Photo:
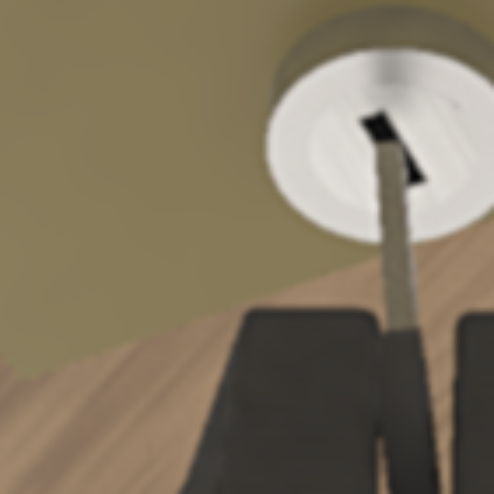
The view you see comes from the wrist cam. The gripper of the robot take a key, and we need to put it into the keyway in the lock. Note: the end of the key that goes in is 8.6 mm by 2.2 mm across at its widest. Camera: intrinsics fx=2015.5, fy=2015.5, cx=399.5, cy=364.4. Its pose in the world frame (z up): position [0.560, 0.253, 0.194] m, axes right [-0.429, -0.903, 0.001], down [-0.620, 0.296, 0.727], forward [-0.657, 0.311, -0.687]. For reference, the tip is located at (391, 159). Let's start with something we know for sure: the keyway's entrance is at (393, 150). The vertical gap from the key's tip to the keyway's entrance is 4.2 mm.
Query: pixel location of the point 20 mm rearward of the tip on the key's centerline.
(403, 327)

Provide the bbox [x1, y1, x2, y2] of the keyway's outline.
[356, 108, 429, 190]

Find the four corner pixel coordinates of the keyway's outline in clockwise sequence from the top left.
(356, 119), (384, 108), (429, 181), (402, 190)

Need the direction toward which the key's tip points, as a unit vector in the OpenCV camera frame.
[-0.05, -0.72, 0.69]

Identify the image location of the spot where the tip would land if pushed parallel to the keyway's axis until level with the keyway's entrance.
(391, 127)

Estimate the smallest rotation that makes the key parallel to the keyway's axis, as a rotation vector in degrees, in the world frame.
[-3, 1, 0]

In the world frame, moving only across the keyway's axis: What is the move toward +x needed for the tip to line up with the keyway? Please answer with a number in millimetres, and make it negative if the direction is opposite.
-2

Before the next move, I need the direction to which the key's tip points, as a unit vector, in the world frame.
[0.02, 0.05, -1.00]

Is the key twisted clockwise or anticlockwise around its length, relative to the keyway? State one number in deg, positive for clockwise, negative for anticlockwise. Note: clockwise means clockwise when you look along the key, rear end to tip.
19

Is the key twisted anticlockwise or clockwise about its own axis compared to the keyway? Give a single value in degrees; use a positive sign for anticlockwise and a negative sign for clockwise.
-19

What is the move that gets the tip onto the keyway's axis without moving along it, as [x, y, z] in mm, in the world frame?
[-2.5, 0.9, 0.0]

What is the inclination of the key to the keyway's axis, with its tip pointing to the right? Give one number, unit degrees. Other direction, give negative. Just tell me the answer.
-3

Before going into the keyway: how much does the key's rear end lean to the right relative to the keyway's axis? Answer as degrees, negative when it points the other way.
3

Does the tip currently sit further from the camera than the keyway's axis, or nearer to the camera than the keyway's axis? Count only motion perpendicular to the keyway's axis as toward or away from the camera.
nearer

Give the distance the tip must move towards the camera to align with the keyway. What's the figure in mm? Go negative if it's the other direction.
-3
